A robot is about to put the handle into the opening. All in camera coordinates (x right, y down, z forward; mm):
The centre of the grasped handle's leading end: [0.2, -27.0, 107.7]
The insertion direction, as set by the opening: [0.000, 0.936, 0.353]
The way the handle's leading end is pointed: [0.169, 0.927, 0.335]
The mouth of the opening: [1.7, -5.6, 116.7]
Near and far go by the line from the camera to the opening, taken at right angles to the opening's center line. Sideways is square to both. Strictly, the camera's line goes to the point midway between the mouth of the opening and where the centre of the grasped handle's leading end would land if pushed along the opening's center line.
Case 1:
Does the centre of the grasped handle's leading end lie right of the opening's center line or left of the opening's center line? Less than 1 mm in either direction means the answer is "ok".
left
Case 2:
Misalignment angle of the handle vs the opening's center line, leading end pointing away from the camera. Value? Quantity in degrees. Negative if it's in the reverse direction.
-1
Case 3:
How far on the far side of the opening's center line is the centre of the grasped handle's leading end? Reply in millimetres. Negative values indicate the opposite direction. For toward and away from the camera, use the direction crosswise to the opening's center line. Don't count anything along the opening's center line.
-0.9
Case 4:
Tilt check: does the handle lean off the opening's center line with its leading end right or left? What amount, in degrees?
right, 10°
